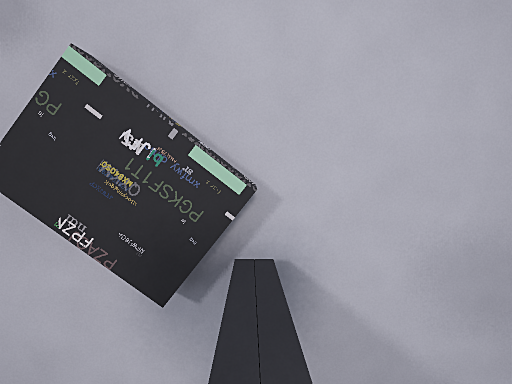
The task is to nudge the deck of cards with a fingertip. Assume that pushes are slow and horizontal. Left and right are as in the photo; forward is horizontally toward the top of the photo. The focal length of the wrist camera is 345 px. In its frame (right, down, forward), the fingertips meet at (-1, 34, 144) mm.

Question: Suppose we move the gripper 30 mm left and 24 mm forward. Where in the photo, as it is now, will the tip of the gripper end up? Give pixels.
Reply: (179, 217)

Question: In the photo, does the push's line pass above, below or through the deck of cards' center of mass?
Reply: Through it

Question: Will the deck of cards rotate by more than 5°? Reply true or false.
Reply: false
